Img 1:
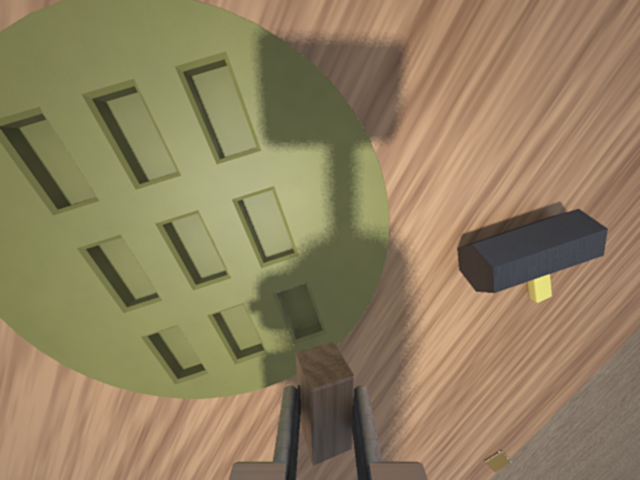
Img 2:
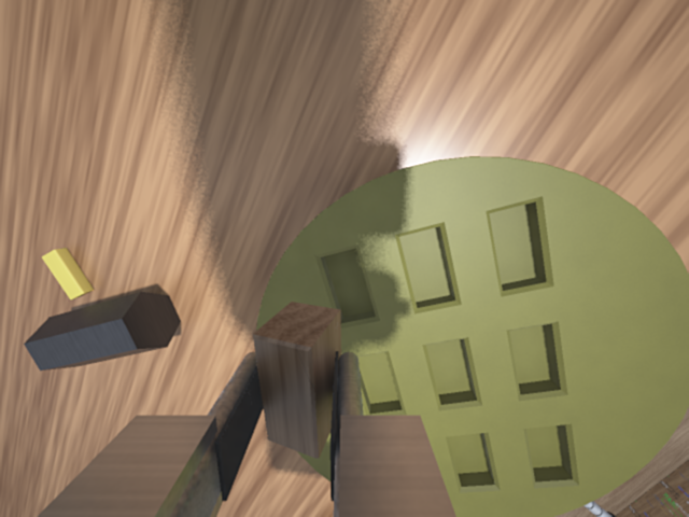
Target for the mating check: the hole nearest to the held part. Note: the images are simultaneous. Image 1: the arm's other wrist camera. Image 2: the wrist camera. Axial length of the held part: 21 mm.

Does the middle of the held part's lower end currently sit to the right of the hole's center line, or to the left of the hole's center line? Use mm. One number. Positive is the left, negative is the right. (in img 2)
+2.2

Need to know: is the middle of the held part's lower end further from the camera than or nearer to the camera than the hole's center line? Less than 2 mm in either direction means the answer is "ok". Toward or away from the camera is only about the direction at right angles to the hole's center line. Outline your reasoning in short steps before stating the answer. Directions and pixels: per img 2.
Img 2: leading end at (318, 353), hole at (348, 288)
Img 1: leading end at (315, 379), hole at (300, 314)
Let g be the gap along the axis, d the offset away from img 2's camera, and s the offset to the right in img 2
s ≈ -2.2 mm
In img 2 it looks 24.5 mm out along the axis: 0.38 g + 0.93 d + 0.02 s = 24.5
In img 1 it looks 29.7 mm out along the axis: 0.6 g - 0.74 d - 0.3 s = 29.7
Solving: g = 53.8 mm, d = 4.4 mm
=> further

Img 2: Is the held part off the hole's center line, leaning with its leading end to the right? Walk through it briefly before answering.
Leading end at (318, 353)
20 mm back along its center line: (288, 396)
If it were straight, that would be at (302, 396)
The difference has a component of 13.1 px to the left
At about 3.58 px/mm, that's 13.1 / 3.58 = 3.7 mm
Its back end leans asin(3.7 / 20) = 11° that way, so its leading end points to the right
=> yes

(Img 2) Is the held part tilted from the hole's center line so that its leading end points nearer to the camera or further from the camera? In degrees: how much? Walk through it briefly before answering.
Leading end at (318, 353)
20 mm back along its center line: (288, 396)
If it were straight, that would be at (302, 396)
The difference has a component of 7.3 px further from the camera
At about 2.88 px/mm, that's 7.3 / 2.88 = 2.5 mm
Its back end leans asin(2.5 / 20) = 7° that way, so its leading end points nearer to the camera
=> 7° nearer

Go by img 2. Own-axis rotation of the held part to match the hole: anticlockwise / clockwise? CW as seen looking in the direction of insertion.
anticlockwise
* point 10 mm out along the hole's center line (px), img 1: (301, 324)
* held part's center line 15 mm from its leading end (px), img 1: (327, 408)
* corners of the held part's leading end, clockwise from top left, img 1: (296, 351), (331, 342), (331, 404), (300, 415)
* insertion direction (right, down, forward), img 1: [-0.14, -0.33, 0.93]
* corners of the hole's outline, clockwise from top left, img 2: (319, 258), (355, 248), (375, 318), (340, 325)
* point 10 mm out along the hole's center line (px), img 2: (345, 295)
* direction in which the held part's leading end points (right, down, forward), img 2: [0.34, -0.29, 0.89]
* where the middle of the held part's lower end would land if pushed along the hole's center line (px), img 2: (341, 294)
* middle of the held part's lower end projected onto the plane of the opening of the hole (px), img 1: (305, 309)
